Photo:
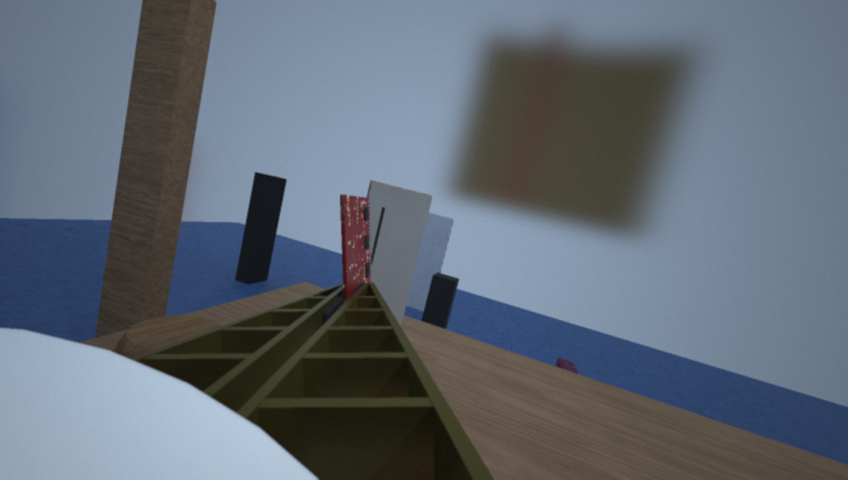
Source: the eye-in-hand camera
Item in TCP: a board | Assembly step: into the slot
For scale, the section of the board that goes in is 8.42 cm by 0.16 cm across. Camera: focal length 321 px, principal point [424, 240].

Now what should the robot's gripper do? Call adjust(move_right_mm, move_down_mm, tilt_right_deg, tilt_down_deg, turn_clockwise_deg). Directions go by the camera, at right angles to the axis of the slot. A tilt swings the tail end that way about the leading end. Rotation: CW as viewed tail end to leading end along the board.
adjust(-0.9, 5.0, 10, 2, 14)
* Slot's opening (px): [368, 274]
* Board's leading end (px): [370, 275]
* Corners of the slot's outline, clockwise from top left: [381, 209], [384, 210], [356, 335], [352, 335]
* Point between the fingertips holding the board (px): [358, 289]
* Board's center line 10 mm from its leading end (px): [366, 279]
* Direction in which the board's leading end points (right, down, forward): [0.00, -0.11, 0.99]
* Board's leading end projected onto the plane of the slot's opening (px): [369, 266]
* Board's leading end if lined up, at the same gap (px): [368, 284]
